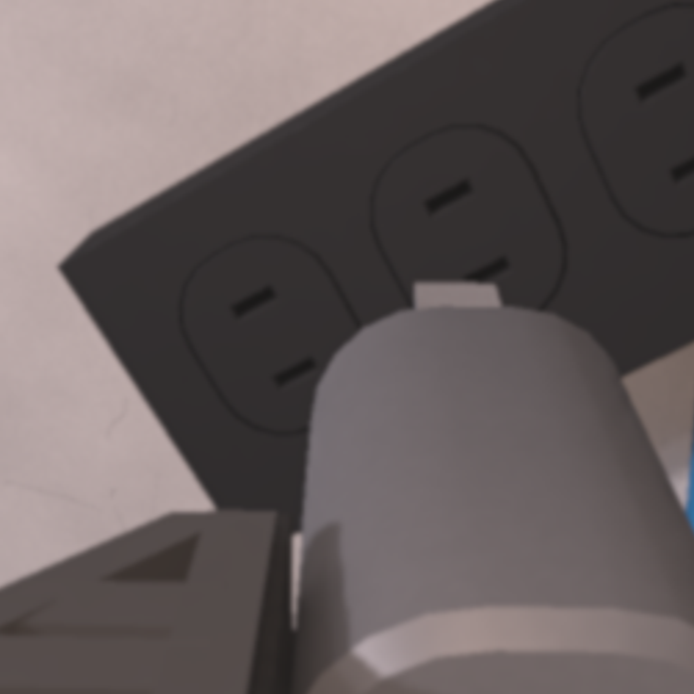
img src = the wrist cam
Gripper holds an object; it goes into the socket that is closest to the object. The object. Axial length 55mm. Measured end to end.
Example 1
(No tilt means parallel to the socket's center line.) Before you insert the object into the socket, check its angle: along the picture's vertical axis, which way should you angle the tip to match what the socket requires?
Down

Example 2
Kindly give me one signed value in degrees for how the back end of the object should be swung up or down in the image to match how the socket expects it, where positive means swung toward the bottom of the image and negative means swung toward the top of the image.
-3°

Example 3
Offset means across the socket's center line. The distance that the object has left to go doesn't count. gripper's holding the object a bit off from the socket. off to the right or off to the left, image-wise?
to the left

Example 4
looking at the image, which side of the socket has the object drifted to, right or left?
left

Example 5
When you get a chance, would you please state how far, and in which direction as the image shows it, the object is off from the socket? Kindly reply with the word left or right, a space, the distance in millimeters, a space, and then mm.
left 5.9 mm

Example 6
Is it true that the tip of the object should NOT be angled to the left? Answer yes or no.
yes

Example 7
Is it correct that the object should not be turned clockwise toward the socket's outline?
Yes

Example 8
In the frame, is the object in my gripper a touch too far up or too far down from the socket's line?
up

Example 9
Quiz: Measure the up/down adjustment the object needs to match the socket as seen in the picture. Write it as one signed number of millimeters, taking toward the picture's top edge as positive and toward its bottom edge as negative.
-9.0 mm

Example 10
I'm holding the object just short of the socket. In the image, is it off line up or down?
up
